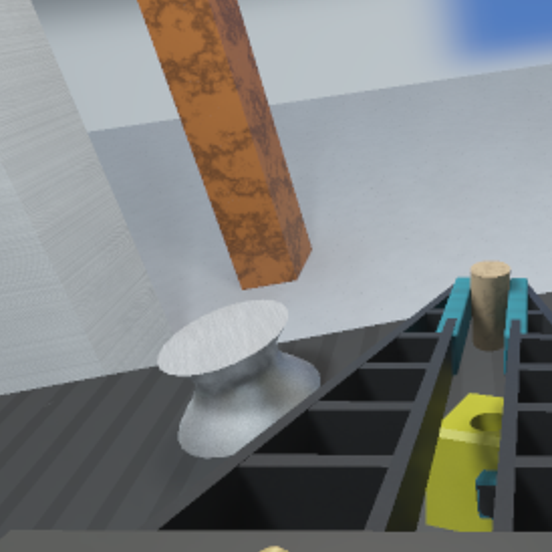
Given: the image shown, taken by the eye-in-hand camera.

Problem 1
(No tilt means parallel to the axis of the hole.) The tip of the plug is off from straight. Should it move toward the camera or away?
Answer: toward

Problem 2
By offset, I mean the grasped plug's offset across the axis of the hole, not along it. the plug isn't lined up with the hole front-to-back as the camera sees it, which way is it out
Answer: back, away from the camera
